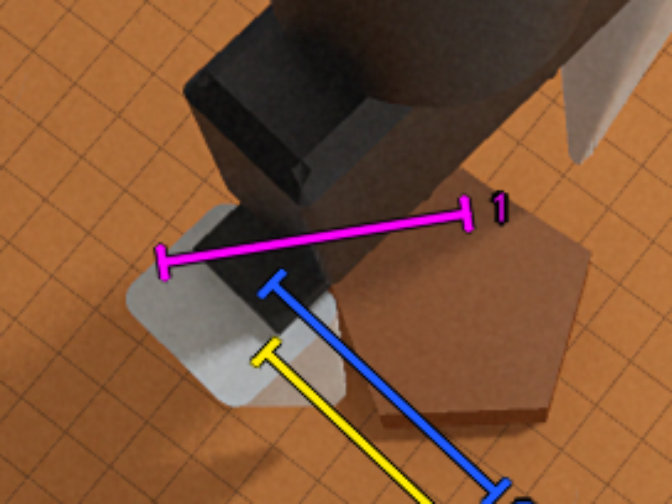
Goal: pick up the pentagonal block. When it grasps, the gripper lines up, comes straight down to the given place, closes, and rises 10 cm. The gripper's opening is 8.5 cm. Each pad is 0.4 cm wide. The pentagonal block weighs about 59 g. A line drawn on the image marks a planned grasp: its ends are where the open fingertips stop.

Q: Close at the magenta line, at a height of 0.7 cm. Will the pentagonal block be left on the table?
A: Yes
